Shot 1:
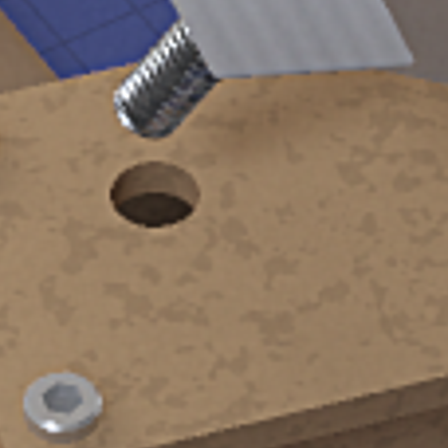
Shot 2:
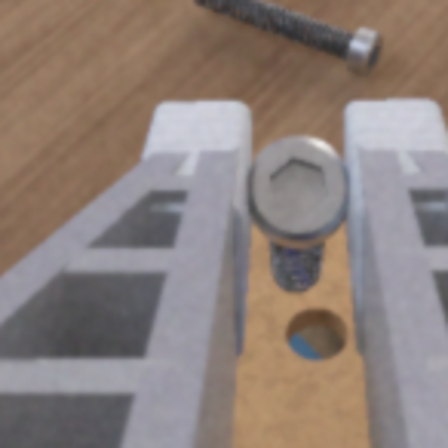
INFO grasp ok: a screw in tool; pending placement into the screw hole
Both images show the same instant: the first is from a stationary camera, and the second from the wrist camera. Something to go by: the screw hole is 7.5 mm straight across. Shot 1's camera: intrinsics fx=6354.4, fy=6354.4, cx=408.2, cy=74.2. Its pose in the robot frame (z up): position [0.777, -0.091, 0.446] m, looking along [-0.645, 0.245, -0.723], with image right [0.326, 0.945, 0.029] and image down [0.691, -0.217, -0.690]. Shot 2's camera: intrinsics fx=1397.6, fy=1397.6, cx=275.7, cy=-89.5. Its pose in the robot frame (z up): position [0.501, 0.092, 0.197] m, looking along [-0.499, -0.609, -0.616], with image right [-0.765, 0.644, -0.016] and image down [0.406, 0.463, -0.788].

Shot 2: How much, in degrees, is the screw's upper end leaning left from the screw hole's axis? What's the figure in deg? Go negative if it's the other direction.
-1

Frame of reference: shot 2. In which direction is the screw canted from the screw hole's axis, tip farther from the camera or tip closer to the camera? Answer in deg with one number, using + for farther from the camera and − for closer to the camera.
28

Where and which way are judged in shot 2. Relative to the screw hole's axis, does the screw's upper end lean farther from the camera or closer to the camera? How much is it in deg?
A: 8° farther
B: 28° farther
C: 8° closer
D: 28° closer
D
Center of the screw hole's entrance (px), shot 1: (155,194)
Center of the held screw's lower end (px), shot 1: (144,110)
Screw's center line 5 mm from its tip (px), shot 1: (171,80)
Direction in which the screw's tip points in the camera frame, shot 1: [-0.46, 0.49, 0.74]
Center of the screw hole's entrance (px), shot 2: (317,333)
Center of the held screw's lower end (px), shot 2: (295,267)
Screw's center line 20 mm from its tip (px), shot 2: (297,233)
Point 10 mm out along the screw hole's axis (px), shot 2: (317,281)
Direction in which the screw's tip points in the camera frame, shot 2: [0.01, 0.41, 0.91]
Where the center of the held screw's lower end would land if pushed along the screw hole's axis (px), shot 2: (296,334)
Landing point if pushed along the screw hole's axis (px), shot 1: (144,214)
